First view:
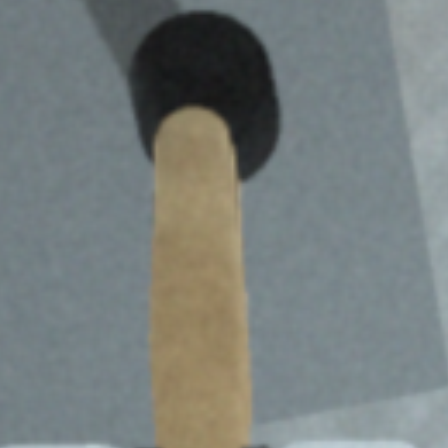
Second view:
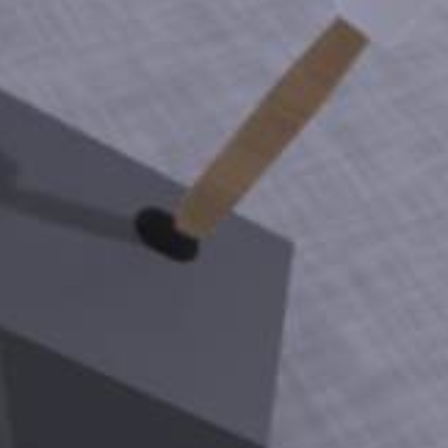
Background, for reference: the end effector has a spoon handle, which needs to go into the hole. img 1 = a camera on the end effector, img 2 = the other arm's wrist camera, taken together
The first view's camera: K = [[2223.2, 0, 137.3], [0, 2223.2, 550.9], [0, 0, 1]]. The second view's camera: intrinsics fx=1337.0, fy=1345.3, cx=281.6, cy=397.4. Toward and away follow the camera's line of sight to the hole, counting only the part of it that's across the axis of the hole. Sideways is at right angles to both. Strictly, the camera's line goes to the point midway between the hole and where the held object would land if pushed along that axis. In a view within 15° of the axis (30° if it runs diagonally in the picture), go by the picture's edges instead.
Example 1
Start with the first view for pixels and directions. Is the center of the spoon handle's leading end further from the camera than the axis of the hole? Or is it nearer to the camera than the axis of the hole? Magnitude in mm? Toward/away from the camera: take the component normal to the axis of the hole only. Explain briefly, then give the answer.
The first view: leading end at [197, 149], hole at [205, 102]
The second view: leading end at [187, 228], hole at [167, 234]
Let g be the gap along the axis, d the offset away from the first view's camera, and s the offset to the right in the first view
s ≈ -0.7 mm
In the first view it looks 3.9 mm out along the axis: 0.3 g + 0.95 d + 0.01 s = 3.9
In the second view it looks 3.9 mm out along the axis: 0.74 g + 0.1 d + 0.67 s = 3.9
Solving: g = 5.6 mm, d = 2.3 mm
Answer: Further, 2.3 mm
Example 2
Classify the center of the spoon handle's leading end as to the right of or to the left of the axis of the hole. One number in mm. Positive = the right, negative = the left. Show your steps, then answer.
Leading end at [197, 149], hole at [205, 102]
Gap along the axis ≈ 5.6 mm
Pushed straight in, it lands at [197, 128]
Its miss has a component of 8.4 px to the left
Scale that way ≈ 11.42 px/mm
Offset = 8.4 / 11.42 = 0.7 mm
Answer: -0.7
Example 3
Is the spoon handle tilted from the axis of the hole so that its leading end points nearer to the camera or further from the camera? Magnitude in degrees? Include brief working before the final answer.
Leading end at [197, 149]
50 mm back along its center line: [201, 397]
If it were straight, that would be at [201, 396]
The difference has a component of 1.4 px further from the camera
At about 13.78 px/mm, that's 1.4 / 13.78 = 0.1 mm
Its tail end leans asin(0.1 / 50) = 0° that way
Answer: 0°
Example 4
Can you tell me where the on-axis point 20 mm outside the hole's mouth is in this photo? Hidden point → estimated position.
[207, 179]
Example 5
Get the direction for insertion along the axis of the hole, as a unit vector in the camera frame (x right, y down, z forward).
[0.02, -0.48, 0.88]
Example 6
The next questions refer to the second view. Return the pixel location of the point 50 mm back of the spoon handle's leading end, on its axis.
[312, 78]
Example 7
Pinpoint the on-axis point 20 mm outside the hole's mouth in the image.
[211, 180]
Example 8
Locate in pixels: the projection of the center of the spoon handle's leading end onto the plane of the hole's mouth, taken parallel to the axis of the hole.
[175, 242]
